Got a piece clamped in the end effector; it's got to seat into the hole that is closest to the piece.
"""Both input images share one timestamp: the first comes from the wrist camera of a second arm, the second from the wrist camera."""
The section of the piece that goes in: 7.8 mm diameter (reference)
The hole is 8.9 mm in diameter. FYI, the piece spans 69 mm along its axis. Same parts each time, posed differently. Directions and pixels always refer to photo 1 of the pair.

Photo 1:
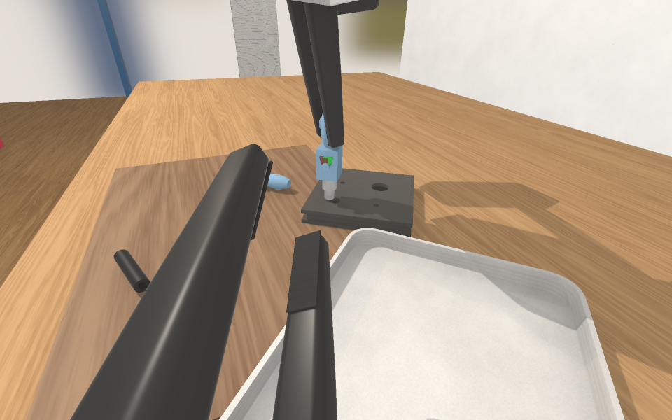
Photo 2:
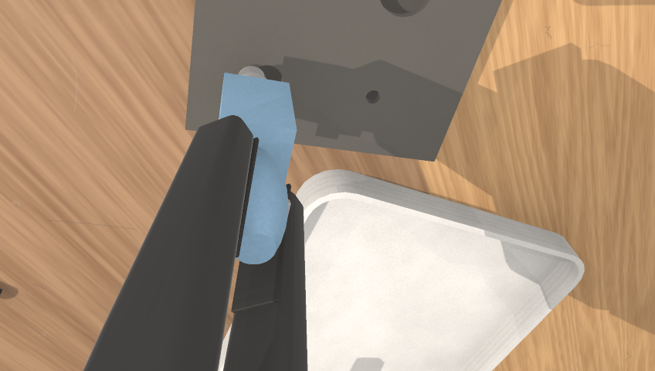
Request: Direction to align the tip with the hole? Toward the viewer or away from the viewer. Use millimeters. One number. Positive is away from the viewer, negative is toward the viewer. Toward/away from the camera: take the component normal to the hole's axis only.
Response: -1.4

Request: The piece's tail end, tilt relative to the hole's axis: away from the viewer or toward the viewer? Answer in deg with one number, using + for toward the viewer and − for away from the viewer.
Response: 0

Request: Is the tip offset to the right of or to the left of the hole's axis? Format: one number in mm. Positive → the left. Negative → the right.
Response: +4.3

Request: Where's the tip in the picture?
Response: (329, 197)

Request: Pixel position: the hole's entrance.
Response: (334, 200)

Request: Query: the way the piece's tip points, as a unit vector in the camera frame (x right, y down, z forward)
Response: [-0.02, 0.86, 0.51]

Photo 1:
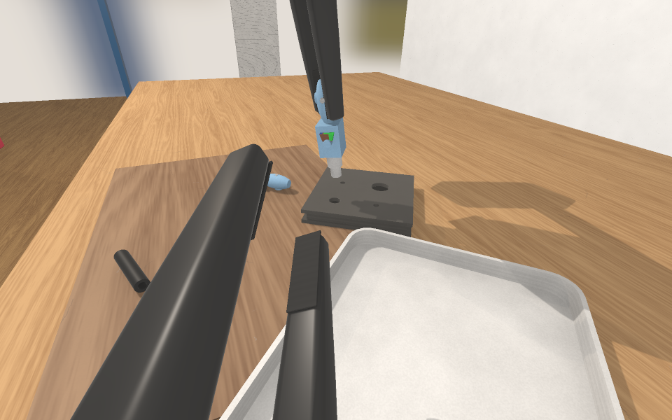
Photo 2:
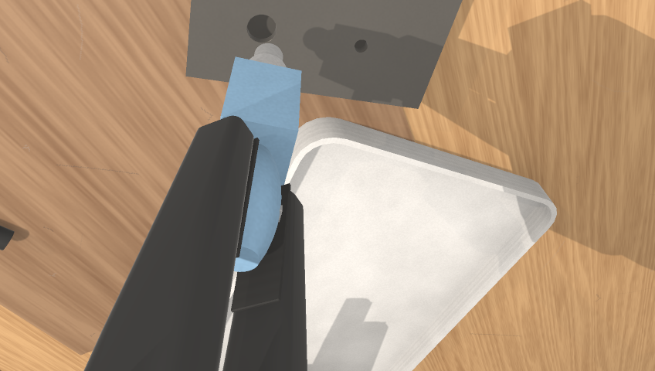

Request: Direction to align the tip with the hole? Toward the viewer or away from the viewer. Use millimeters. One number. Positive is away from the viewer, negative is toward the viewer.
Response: -1.1

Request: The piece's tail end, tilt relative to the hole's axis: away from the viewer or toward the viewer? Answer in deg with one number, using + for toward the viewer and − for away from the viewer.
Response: +4

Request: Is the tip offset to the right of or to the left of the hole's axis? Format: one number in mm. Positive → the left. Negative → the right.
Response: -0.9

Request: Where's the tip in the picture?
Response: (336, 175)

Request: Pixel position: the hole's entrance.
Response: (334, 200)

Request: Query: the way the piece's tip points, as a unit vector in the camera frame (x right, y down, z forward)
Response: [0.12, 0.82, 0.56]

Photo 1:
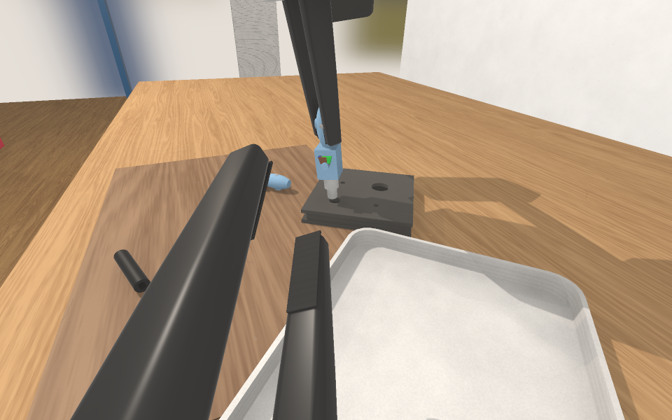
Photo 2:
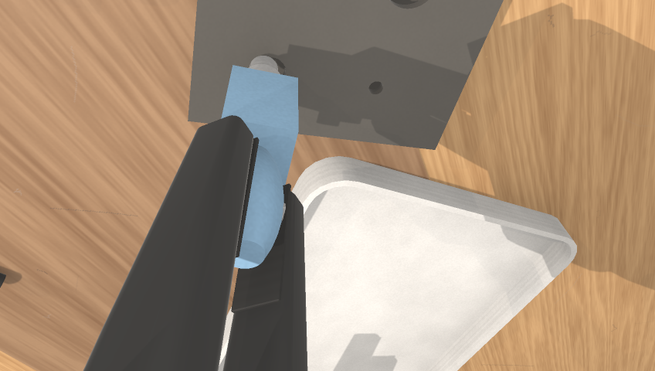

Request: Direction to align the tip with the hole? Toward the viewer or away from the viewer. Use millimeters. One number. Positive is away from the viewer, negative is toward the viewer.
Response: -2.3

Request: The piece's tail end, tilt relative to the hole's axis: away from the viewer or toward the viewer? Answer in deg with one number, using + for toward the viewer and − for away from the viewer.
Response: 0

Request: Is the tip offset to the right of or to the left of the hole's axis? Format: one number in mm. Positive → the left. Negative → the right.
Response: +1.7

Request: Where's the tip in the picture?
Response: (332, 196)

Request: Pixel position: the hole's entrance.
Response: (334, 200)

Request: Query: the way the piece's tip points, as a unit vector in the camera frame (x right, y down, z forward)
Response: [0.08, 0.86, 0.50]

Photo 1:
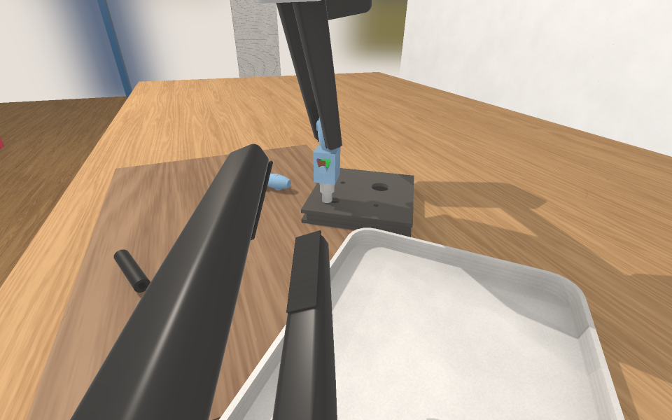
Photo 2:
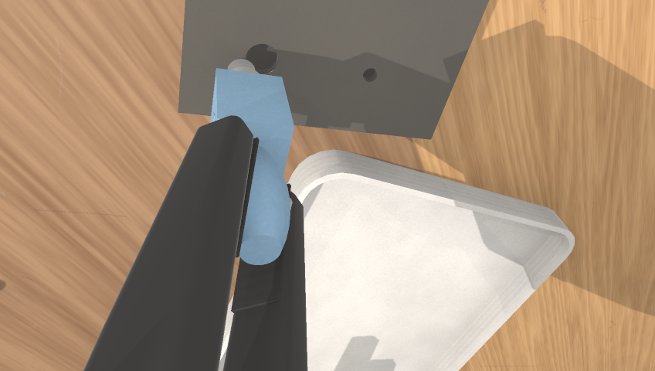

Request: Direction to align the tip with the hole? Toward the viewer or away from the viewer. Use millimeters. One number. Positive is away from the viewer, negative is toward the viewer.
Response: +2.6

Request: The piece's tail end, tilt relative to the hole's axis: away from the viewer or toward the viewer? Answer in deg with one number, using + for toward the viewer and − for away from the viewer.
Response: 0

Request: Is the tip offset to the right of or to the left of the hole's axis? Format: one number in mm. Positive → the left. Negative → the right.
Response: +6.0

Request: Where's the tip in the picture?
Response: (327, 200)

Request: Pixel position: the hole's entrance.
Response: (334, 200)

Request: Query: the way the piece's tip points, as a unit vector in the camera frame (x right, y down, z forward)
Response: [-0.02, 0.86, 0.51]

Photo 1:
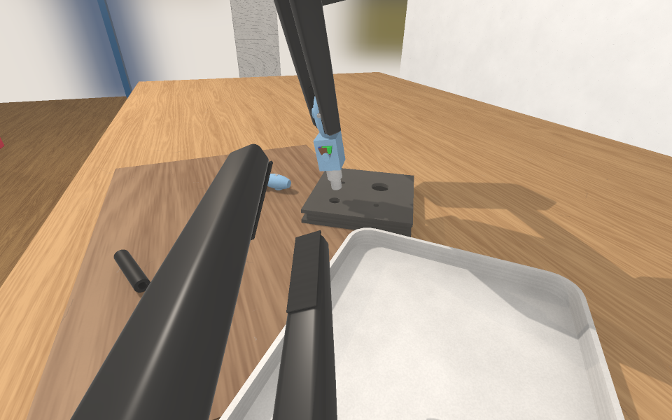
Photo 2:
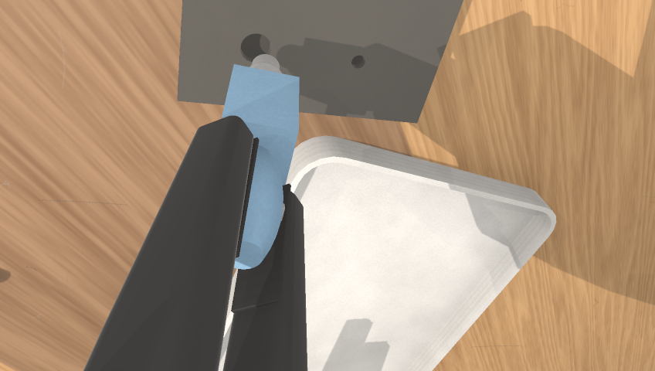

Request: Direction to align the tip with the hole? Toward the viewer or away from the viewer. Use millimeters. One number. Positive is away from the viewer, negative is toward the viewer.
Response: +0.6

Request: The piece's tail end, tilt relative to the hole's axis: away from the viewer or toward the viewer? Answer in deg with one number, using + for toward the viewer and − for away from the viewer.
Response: +2

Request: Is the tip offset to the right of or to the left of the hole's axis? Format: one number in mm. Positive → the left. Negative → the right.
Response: -1.4

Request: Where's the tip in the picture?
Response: (336, 187)

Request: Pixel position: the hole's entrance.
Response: (334, 200)

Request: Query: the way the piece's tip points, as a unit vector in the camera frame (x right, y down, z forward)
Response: [0.16, 0.83, 0.53]

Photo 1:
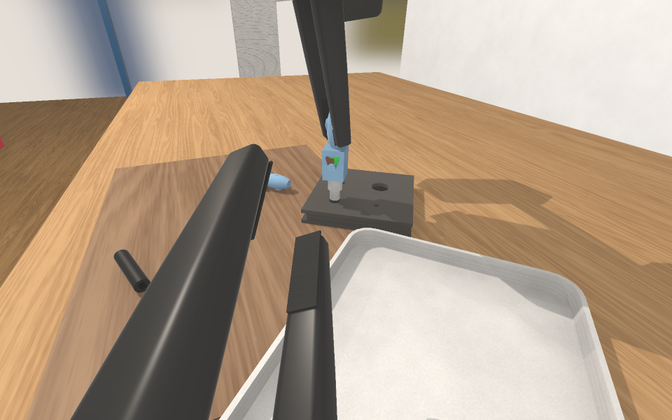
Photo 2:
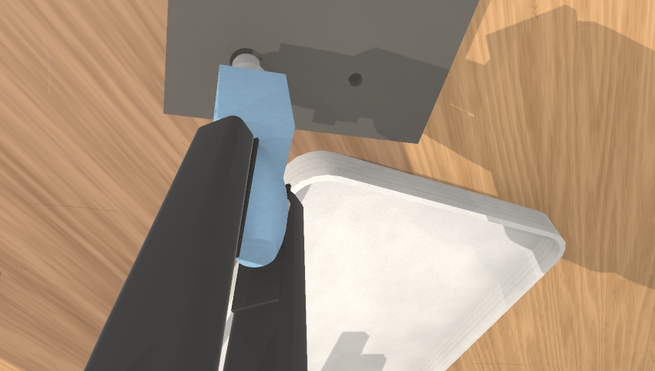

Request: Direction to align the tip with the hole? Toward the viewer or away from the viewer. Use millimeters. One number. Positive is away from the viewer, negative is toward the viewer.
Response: 0.0

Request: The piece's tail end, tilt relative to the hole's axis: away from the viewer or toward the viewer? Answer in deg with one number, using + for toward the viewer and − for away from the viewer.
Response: 0

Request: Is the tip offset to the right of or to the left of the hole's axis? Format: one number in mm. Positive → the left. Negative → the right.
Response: 0.0

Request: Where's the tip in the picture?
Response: (334, 198)

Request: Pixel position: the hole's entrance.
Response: (334, 200)

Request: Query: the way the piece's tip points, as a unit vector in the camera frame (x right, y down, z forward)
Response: [-0.02, 0.86, 0.51]
